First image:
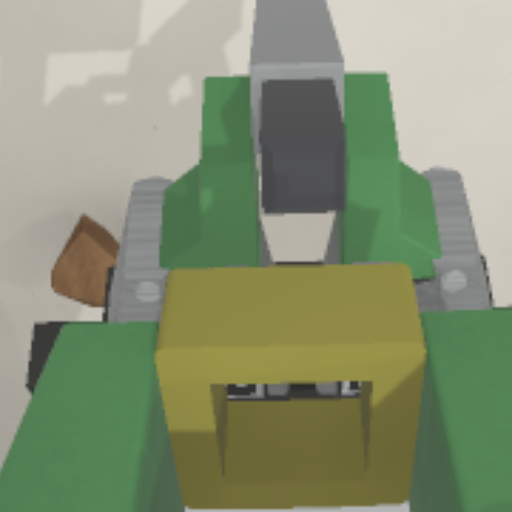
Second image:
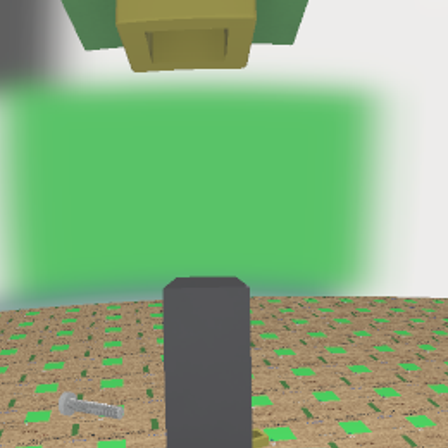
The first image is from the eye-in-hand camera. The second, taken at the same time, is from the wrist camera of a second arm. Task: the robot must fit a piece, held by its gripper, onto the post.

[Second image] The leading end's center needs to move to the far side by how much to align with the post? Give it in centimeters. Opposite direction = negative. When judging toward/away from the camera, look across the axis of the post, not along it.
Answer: -0.03
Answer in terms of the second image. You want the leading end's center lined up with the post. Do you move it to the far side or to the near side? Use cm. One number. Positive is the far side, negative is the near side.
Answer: -0.03
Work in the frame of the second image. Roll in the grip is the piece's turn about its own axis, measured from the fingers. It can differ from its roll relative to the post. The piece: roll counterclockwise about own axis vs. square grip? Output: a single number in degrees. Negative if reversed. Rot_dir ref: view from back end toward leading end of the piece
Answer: 0
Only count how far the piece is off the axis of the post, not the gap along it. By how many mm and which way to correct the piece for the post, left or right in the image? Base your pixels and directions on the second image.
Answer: 2.2 mm right
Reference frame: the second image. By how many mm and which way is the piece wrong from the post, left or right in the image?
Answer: 2.2 mm left
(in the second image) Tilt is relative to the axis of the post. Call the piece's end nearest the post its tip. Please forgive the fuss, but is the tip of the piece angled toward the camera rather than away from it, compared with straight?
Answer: No
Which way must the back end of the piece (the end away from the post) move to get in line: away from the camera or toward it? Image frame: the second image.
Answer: Away from the camera
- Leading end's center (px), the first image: (291, 352)
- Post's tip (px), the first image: (303, 180)
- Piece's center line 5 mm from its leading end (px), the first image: (292, 396)
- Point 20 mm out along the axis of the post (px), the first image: (310, 258)
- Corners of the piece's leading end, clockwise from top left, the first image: (166, 266), (411, 260), (397, 423), (191, 429)
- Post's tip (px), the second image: (205, 281)
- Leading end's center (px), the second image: (187, 46)
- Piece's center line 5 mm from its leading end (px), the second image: (187, 19)
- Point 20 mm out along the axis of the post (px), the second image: (203, 141)
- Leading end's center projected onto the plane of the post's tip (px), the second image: (189, 281)
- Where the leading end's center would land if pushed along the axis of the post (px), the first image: (285, 178)
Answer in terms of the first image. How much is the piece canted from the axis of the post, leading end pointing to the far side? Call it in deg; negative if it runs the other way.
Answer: -9
